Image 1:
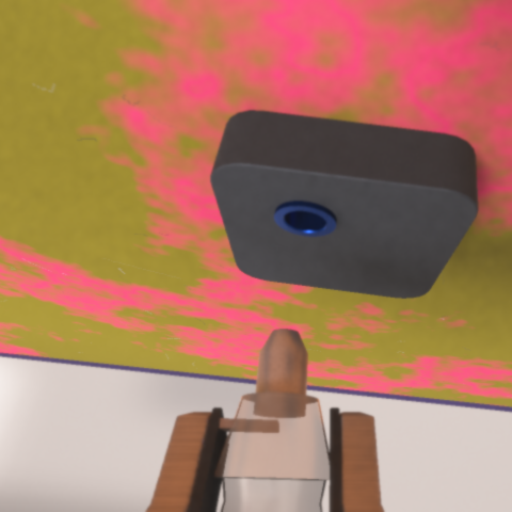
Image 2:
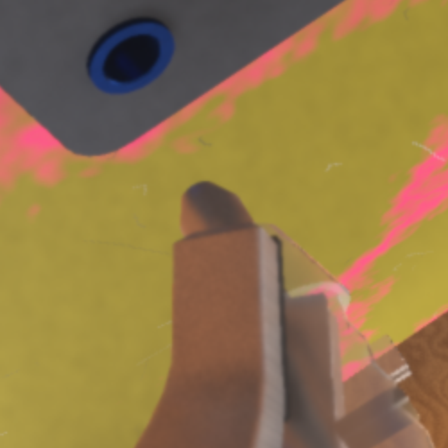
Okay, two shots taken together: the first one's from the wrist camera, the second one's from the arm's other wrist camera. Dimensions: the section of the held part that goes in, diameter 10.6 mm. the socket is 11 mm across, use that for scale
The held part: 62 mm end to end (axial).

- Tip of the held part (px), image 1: (285, 332)
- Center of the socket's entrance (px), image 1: (305, 222)
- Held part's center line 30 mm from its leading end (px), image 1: (273, 490)
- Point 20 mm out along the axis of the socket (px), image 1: (292, 295)
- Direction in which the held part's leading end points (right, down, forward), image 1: [0.02, -0.85, 0.52]
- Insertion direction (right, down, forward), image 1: [0.12, -0.85, 0.52]
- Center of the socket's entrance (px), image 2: (133, 60)
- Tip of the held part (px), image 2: (198, 194)
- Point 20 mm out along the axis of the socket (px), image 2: (185, 143)
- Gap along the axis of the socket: 29.4 mm
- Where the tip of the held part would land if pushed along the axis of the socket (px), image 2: (120, 68)
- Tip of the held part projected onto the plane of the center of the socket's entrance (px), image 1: (305, 217)

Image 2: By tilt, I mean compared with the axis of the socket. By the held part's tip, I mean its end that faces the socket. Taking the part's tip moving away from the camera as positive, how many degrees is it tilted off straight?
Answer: 6°

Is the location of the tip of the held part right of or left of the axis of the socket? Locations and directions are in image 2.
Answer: Left

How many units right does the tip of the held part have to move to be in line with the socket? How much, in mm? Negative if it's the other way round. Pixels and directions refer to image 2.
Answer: 2.6

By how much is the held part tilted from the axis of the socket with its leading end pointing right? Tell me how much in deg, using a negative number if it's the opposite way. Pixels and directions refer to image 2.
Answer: 1
